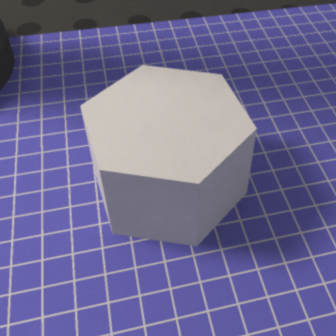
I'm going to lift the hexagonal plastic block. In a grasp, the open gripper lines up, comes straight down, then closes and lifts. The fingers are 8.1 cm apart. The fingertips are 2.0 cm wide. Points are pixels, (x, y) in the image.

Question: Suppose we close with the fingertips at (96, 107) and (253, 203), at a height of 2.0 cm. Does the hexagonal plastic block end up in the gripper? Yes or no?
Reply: Yes
